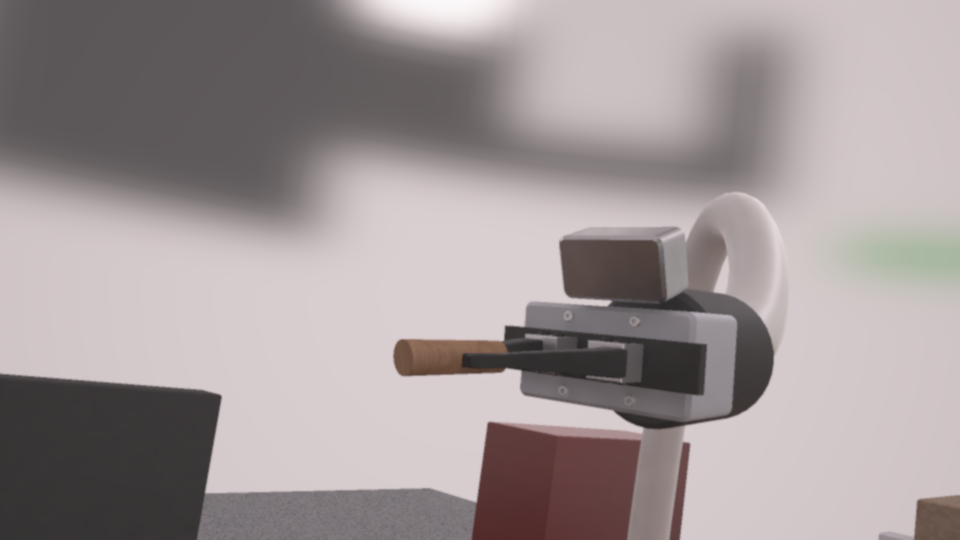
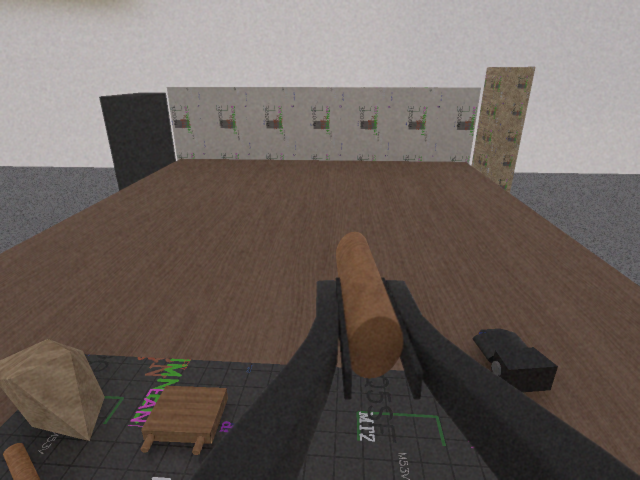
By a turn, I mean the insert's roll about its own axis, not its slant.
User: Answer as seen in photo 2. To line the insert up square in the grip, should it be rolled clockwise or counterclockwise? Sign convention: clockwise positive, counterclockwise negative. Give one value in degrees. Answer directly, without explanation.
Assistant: -15
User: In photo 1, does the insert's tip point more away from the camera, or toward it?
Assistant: Toward
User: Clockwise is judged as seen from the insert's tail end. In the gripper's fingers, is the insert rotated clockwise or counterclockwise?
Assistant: Clockwise
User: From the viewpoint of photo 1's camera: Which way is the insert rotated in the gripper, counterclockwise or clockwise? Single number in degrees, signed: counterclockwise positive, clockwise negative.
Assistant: 15
